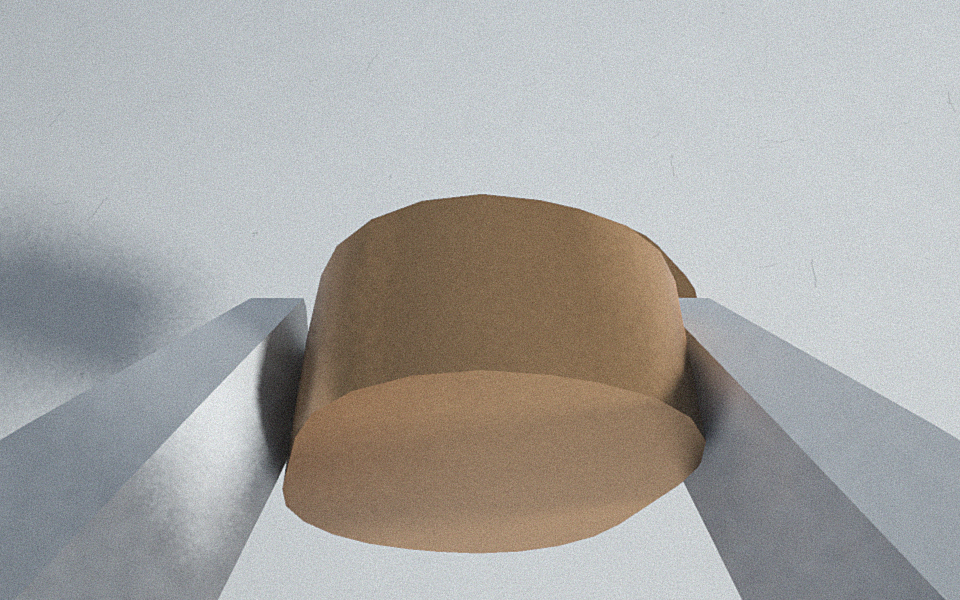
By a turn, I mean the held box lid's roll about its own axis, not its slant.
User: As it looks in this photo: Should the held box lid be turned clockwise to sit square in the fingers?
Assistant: no
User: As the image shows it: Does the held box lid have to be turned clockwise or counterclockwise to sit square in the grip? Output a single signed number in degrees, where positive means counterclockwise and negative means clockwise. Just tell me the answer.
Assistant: 18
